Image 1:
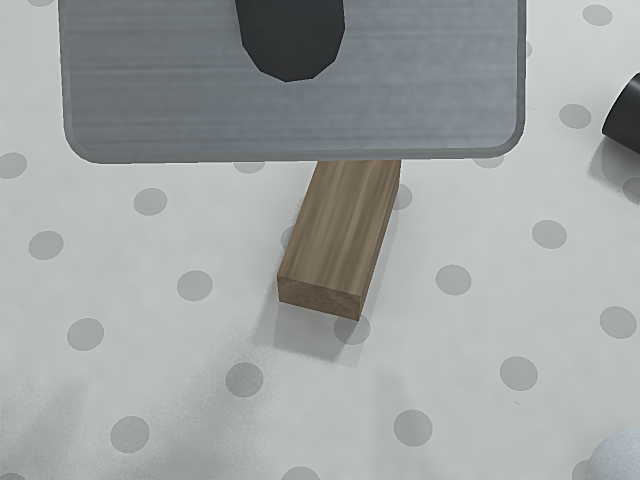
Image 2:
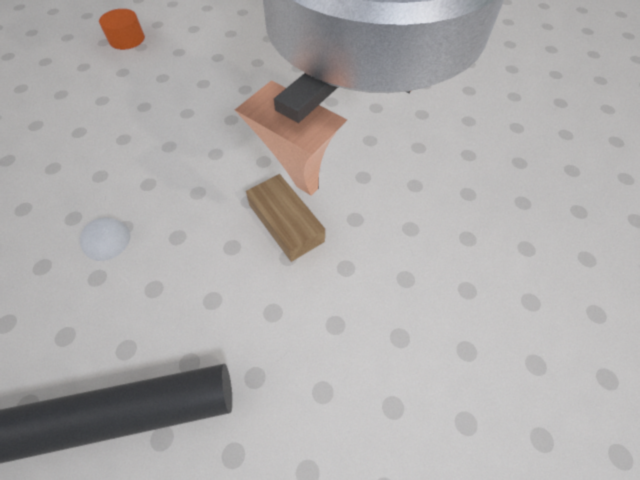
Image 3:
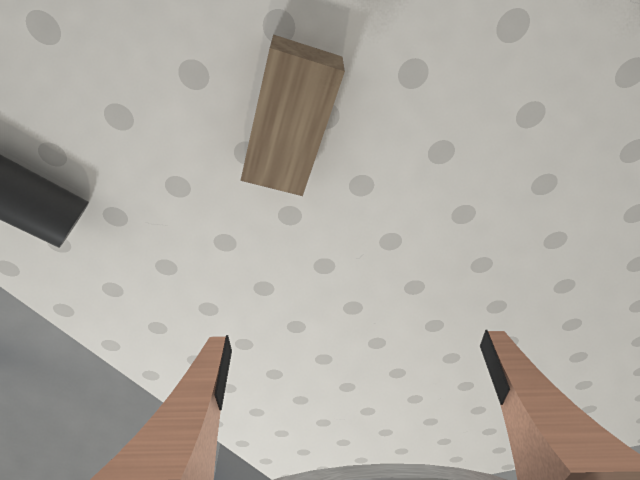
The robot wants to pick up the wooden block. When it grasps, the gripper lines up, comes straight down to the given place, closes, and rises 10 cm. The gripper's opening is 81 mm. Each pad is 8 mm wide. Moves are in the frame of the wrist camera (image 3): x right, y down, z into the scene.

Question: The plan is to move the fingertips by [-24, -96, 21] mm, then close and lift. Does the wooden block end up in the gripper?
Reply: Yes

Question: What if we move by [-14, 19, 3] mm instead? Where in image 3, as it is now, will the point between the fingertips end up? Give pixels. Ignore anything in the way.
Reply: [311, 397]

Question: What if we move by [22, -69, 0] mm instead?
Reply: [425, 126]
